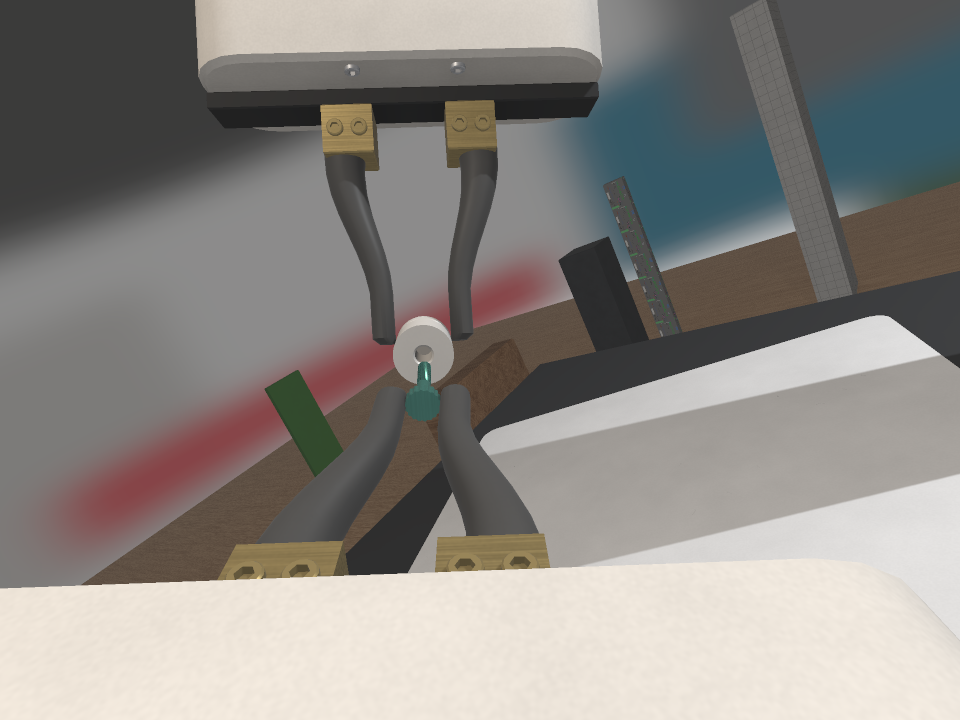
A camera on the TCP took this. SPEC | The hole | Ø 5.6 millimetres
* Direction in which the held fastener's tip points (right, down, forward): [-0.07, -0.42, 0.90]
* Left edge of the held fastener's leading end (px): (417, 366)
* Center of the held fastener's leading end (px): (424, 366)
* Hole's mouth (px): (423, 355)
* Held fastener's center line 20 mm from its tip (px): (423, 398)
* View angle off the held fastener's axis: 26 degrees

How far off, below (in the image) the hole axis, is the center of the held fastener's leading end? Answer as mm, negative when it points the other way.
1.4

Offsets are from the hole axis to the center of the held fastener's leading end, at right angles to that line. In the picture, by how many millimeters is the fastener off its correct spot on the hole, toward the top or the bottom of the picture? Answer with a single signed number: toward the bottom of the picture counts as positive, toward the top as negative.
+1.4 mm
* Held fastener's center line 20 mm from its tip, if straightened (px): (423, 382)

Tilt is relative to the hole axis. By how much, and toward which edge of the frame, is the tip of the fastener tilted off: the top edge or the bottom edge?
13° toward the top edge

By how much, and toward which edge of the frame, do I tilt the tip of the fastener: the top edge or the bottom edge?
13° toward the bottom edge
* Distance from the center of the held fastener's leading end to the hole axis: 1.5 mm
